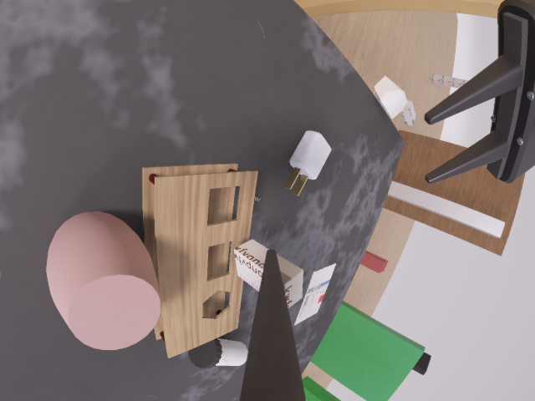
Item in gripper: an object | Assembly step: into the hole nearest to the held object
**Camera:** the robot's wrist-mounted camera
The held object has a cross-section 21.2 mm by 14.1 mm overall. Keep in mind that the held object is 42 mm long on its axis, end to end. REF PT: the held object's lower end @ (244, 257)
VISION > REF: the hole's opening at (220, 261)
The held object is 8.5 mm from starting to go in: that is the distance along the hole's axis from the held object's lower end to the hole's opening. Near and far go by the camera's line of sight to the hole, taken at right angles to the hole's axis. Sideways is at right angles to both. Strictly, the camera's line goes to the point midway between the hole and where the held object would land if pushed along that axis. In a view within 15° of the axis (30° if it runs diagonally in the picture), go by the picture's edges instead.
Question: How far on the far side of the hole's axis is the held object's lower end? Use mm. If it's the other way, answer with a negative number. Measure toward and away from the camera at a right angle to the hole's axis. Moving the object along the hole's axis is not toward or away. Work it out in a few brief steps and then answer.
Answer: Tip at (244, 257), hole at (220, 261)
Gap along the axis ≈ 8.5 mm
Pushed straight in, it lands at (236, 251)
Its miss has a component of 6.3 px farther from the camera
Scale that way ≈ 1.06 px/mm
Offset = 6.3 / 1.06 = 5.9 mm
So: +5.9

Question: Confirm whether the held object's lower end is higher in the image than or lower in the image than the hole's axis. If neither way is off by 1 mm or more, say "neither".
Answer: higher

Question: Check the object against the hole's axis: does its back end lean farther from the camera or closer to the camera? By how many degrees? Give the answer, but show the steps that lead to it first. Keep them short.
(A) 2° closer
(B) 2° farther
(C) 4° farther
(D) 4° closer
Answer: If it were straight, the object would be seen about 51° from end-on
It's seen about 49° from end-on
Its back end leans 51 - 49 = 2° closer to the camera, so its tip points farther from the camera
So: A

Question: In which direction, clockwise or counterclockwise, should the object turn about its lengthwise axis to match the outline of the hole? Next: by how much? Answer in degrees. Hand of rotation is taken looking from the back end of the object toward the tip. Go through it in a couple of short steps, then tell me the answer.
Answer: Across its tip, its midline runs from (236, 261) to (252, 252)
Matched to the hole, that would run from (236, 259) to (252, 254)
So it's rolled about 13° counterclockwise
So: 13° clockwise

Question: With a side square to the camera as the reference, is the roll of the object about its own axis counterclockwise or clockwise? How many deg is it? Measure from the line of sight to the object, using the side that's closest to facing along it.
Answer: 36° clockwise

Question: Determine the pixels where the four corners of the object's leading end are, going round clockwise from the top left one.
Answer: (234, 248), (251, 239), (254, 264), (238, 274)

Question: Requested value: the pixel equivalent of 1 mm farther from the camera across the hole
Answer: 1.1

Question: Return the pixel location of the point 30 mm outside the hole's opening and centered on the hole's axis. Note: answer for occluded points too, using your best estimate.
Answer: (250, 287)

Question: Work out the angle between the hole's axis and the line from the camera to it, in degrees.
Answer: 47

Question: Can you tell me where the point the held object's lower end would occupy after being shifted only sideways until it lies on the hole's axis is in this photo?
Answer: (227, 268)

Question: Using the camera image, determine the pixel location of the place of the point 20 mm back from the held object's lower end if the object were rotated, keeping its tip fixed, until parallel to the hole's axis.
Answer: (266, 273)
